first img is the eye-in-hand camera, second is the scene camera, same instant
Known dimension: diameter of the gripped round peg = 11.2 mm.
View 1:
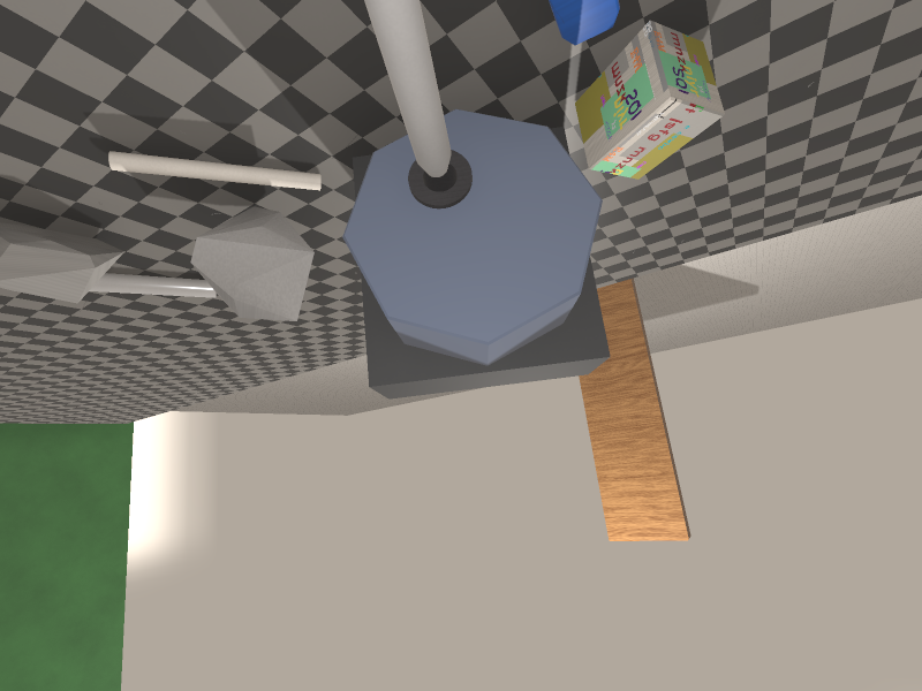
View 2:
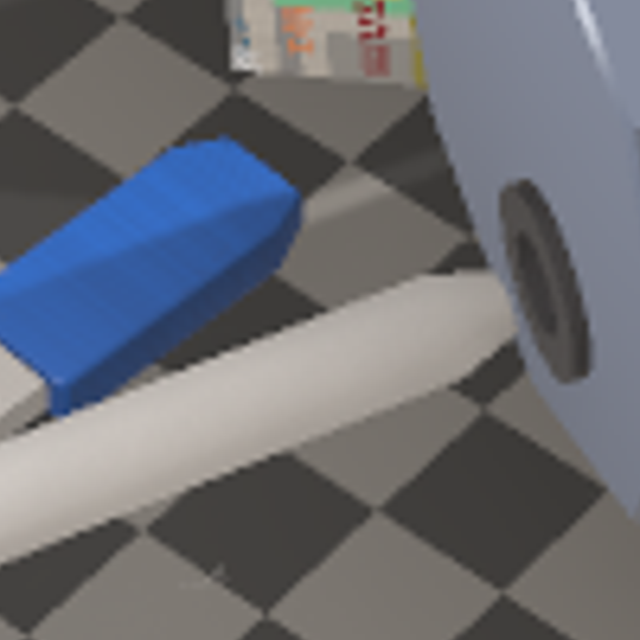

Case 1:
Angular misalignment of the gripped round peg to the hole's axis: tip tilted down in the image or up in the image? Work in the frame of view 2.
up
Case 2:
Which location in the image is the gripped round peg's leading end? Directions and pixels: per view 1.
x=437, y=168
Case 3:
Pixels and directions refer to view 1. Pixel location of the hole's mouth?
x=440, y=176
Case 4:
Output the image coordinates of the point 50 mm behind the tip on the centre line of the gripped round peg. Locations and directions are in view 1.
x=399, y=28
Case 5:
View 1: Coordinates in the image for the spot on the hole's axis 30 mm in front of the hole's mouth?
x=430, y=112
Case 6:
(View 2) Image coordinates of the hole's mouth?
x=536, y=284
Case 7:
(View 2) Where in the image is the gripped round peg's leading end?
x=502, y=302
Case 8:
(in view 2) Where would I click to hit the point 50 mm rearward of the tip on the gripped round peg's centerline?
x=44, y=485
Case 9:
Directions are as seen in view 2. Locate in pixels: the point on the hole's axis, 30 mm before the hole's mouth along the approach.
x=257, y=370
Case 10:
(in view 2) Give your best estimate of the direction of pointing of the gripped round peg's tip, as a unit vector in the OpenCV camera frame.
[0.88, -0.35, 0.31]
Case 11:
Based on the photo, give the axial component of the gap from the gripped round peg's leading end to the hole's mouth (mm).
3.9 mm
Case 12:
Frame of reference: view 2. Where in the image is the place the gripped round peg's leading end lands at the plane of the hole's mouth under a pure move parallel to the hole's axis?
x=538, y=291
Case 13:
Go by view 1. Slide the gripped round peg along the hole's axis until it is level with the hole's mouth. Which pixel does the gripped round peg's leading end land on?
x=438, y=175
